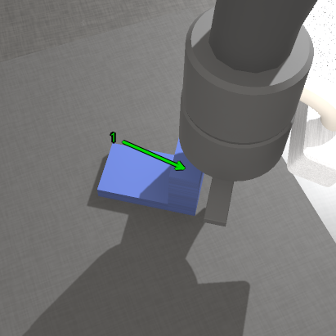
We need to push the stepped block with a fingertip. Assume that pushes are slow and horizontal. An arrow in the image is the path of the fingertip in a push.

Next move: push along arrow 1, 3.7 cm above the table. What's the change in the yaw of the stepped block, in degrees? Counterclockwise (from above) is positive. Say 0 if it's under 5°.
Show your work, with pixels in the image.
The push goes from (123, 141) to (183, 168).
In the image, it goes mostly right.
The center of mass is at (171, 173). Projected to the push's height, it's at (171, 162).
The push's line passes through the center of mass.
Pushing right, through the center of mass, slides it with almost no turn.
Answer: 0
